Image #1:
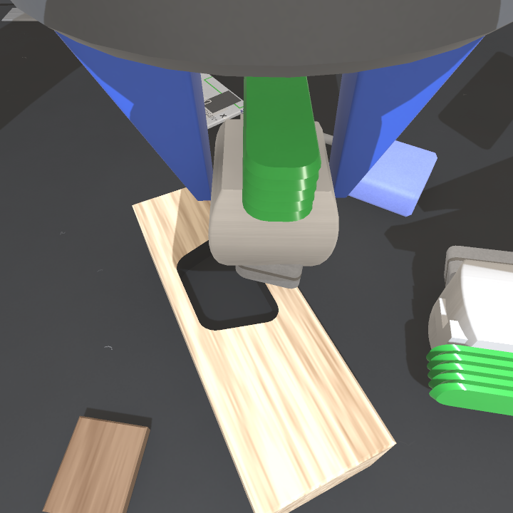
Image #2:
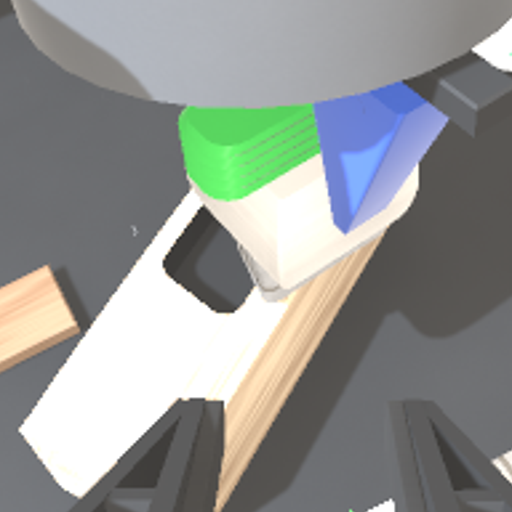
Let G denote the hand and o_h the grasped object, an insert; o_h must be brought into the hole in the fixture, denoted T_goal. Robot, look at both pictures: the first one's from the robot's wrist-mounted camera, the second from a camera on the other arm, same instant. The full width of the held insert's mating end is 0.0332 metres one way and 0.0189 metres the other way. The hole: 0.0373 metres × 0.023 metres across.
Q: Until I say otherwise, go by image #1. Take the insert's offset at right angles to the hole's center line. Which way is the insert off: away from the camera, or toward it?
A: away

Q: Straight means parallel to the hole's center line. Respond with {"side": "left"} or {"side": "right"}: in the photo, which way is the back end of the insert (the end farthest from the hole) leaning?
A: {"side": "right"}

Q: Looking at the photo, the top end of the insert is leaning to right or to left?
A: right

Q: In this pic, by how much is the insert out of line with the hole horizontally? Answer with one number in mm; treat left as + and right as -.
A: -14.2 mm

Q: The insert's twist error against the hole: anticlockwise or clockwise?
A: The twist error is clockwise.

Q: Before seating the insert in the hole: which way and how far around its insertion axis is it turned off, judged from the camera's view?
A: clockwise 25°
